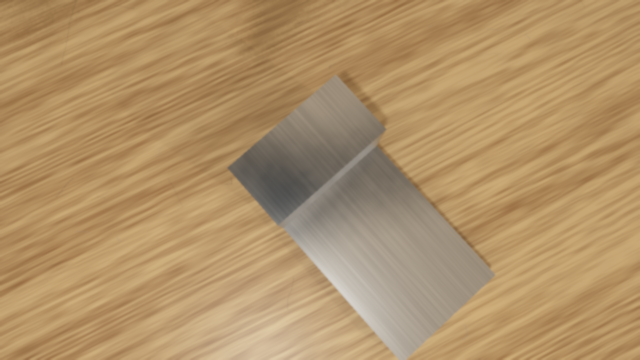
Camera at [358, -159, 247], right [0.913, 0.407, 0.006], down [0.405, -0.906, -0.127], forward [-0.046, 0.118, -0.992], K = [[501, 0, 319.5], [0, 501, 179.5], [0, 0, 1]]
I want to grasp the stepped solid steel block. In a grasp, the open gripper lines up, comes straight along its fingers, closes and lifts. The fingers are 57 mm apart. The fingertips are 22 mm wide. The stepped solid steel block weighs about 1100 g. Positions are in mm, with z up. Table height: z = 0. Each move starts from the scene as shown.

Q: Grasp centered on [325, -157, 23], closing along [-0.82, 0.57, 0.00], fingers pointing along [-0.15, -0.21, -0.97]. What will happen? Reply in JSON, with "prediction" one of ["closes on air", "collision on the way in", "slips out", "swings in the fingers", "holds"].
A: {"prediction": "swings in the fingers"}

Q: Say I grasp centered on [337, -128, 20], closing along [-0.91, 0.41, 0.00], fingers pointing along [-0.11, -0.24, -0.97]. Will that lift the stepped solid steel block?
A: Yes

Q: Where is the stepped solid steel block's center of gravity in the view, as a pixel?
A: [342, 198]

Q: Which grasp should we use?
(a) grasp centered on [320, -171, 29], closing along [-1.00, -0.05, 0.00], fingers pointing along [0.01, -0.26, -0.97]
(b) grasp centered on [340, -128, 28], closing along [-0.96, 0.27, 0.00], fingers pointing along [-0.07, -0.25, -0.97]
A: (b)
